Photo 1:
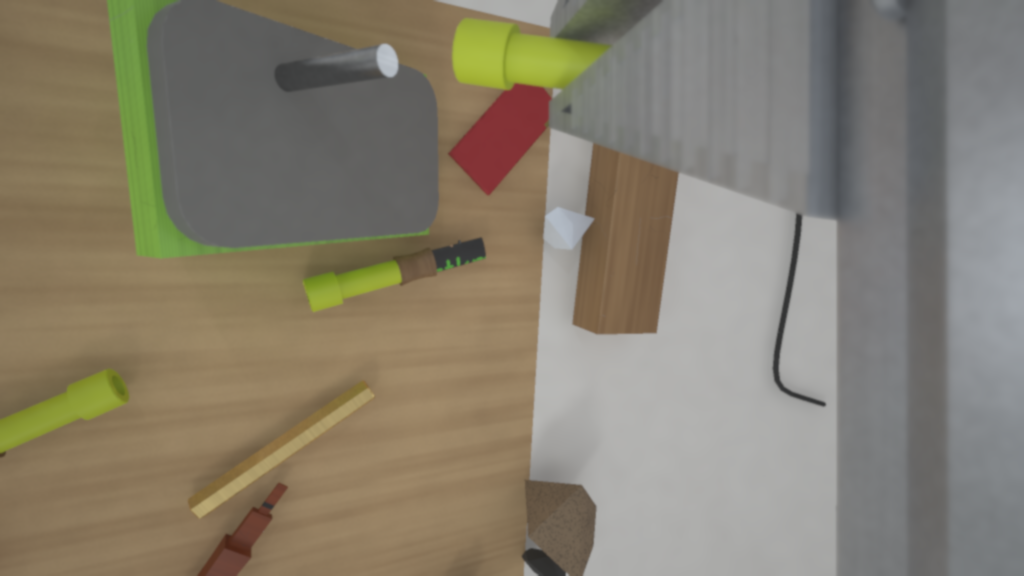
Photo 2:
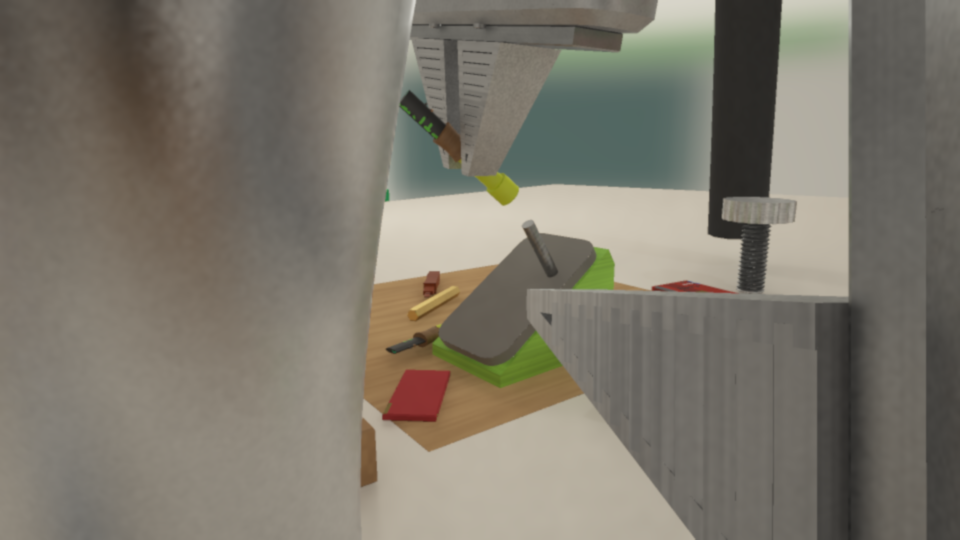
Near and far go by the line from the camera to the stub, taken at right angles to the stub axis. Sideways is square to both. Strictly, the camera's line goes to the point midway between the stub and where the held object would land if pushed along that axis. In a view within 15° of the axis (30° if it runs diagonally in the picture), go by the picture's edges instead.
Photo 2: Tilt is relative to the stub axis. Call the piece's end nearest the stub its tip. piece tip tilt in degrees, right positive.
18

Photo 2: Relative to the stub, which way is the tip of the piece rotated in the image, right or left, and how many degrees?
Right, 18 degrees

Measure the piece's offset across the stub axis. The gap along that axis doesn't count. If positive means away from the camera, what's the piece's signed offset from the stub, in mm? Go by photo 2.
-1.0 mm

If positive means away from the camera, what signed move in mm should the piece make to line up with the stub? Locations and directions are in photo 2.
+1.0 mm

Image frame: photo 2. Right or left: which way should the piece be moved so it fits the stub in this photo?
right
